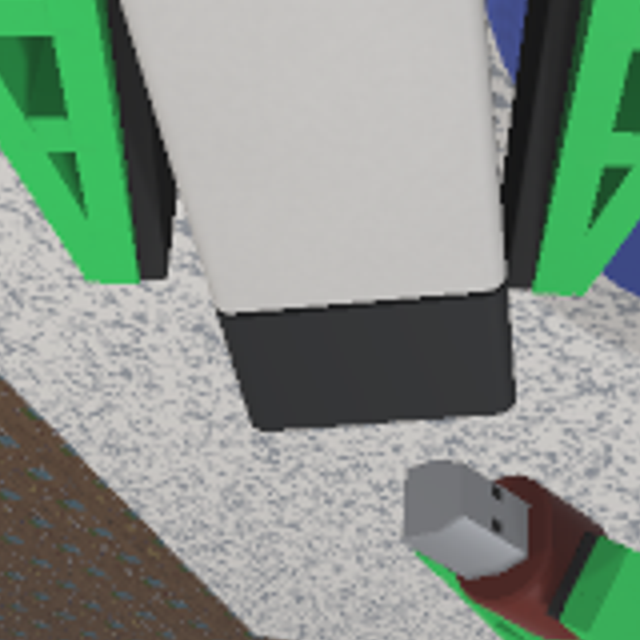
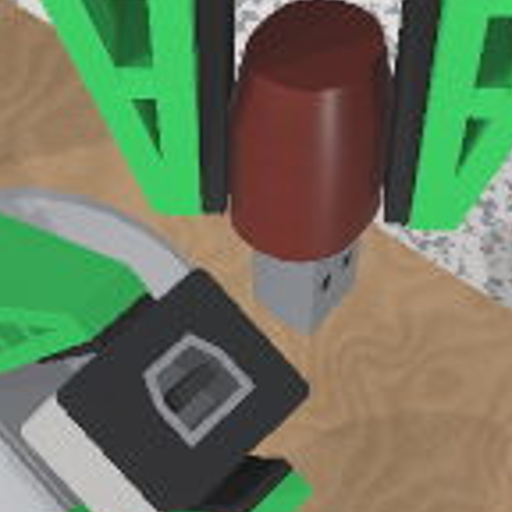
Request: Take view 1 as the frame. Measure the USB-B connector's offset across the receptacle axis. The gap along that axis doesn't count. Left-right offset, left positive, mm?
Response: -1.8 mm

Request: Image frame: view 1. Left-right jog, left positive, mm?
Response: 1.8 mm

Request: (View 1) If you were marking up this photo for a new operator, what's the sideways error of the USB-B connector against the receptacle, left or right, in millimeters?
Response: Right, 1.8 mm

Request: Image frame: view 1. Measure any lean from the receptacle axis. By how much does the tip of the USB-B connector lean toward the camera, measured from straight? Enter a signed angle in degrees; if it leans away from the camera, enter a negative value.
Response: 5°

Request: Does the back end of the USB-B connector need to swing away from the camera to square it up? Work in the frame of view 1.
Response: No

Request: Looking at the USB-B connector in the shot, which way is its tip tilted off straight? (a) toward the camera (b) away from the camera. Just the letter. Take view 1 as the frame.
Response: a

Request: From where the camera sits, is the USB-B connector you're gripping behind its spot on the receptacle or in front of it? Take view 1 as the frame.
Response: Behind

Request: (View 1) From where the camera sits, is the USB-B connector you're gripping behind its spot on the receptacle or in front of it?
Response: Behind

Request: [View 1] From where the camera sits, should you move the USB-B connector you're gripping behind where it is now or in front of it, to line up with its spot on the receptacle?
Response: In front

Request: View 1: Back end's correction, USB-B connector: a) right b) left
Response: b
